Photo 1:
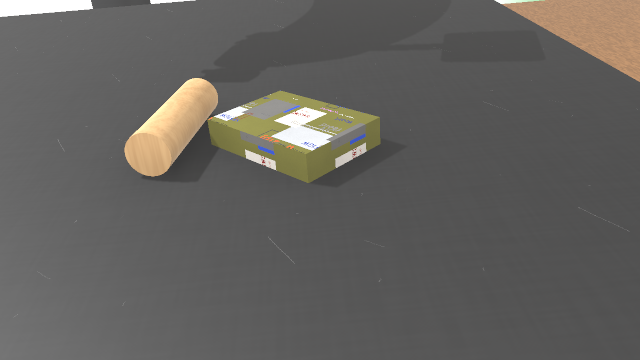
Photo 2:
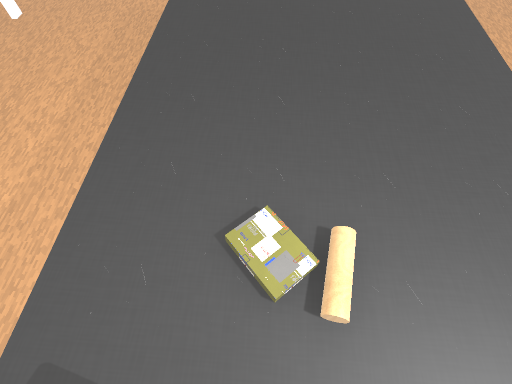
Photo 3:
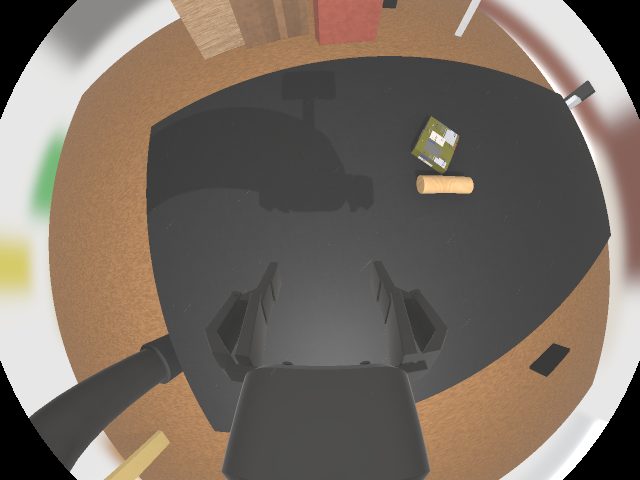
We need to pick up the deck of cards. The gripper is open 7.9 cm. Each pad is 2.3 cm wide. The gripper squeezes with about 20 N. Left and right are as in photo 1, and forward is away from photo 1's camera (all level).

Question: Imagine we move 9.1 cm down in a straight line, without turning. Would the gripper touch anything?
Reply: No.
